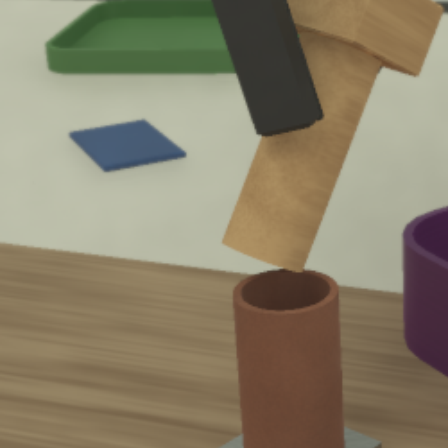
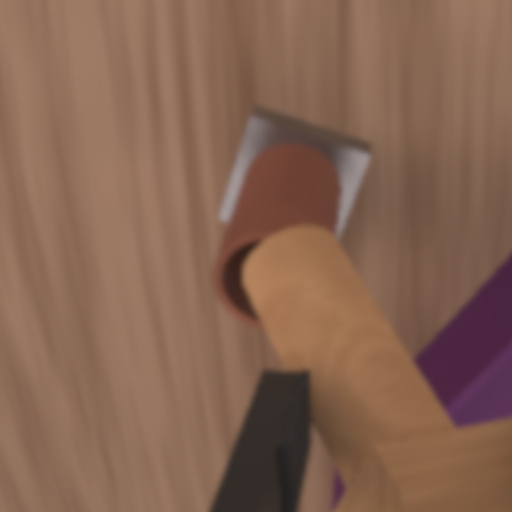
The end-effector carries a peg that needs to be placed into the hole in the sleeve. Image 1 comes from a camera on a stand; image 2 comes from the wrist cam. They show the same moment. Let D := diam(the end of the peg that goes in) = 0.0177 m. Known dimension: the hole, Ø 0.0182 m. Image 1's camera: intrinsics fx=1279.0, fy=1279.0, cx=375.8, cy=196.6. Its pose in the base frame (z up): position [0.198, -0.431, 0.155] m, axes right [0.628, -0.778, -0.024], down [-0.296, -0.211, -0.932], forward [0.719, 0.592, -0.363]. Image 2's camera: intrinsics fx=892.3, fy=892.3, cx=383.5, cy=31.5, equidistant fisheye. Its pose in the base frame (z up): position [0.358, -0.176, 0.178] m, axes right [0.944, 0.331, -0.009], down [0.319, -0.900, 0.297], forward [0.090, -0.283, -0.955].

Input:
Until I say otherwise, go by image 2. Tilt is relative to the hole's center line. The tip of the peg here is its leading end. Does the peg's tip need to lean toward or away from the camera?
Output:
It needs to lean away from the camera.

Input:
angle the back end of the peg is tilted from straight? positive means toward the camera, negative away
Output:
-9°

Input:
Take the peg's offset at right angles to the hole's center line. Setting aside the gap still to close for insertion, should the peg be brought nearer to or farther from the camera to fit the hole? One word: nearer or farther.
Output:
farther

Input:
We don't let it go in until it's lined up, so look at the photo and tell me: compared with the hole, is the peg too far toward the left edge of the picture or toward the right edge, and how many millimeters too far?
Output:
Toward the right edge, 2.8 mm

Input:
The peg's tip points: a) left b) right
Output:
a

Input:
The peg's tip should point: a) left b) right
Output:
b
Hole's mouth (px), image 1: [285, 290]
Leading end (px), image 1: [262, 257]
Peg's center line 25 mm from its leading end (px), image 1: [305, 143]
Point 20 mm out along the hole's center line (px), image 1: [280, 198]
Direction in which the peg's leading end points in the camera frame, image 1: [-0.36, 0.93, 0.01]
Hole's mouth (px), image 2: [271, 283]
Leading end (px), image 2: [291, 264]
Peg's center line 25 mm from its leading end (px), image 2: [351, 373]
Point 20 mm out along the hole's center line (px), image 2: [256, 350]
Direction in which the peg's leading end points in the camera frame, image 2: [-0.43, -0.49, 0.76]
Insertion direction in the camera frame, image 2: [0.01, -0.30, 0.95]
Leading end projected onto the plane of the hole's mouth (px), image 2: [294, 250]
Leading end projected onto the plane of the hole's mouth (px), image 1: [263, 277]

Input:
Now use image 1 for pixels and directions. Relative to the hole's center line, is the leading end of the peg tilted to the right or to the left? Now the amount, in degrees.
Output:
24 deg left
